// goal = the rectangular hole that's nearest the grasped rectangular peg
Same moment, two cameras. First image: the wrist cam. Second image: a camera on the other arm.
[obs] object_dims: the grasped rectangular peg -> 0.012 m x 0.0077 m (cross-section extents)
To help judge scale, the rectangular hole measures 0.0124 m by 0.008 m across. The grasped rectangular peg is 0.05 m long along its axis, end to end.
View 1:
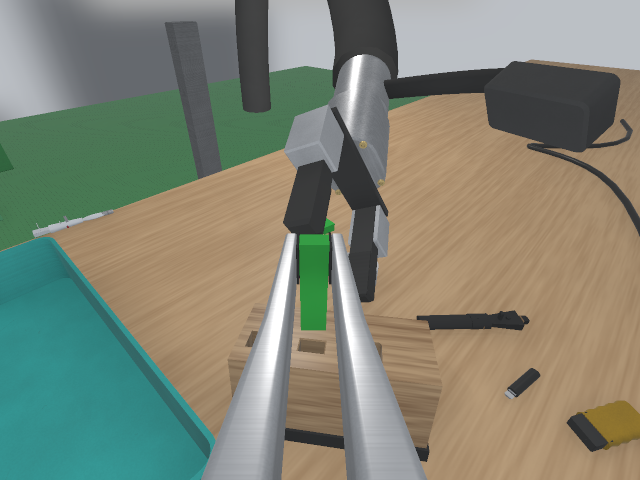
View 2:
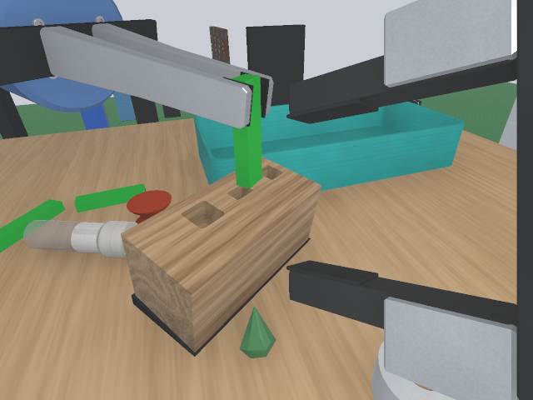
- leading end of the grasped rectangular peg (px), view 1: (313, 324)
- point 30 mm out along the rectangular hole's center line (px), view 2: (243, 138)
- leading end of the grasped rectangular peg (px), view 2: (249, 181)
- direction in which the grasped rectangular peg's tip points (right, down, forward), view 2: [0.01, 0.85, 0.53]
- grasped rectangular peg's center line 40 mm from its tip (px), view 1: (314, 258)
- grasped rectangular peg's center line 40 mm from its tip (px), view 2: (246, 100)

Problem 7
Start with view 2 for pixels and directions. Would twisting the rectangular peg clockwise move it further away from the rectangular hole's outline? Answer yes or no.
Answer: No

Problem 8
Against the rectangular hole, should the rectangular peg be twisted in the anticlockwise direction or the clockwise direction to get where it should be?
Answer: clockwise
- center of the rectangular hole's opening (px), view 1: (311, 345)
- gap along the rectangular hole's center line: 8.5 mm
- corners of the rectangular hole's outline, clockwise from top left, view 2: (226, 192), (242, 182), (253, 189), (238, 199)
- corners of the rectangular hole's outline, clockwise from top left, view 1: (300, 338), (325, 341), (323, 353), (297, 350)

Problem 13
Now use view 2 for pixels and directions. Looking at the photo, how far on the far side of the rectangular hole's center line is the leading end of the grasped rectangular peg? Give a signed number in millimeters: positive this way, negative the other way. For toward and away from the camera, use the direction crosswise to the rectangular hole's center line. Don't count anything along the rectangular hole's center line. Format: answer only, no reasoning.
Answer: -3.2

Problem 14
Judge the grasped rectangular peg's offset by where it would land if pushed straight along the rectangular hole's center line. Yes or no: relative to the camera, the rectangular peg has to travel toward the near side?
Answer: No
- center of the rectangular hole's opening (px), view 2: (240, 190)

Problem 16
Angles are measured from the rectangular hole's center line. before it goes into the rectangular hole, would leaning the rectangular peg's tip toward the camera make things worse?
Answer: yes

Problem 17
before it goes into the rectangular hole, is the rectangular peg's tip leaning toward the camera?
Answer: yes
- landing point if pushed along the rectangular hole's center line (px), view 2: (248, 195)
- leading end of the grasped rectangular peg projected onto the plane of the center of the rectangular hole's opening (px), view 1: (313, 338)

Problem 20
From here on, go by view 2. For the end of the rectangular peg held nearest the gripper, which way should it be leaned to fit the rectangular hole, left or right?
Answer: right

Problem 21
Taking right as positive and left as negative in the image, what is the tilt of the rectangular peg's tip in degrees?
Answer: 6.5°
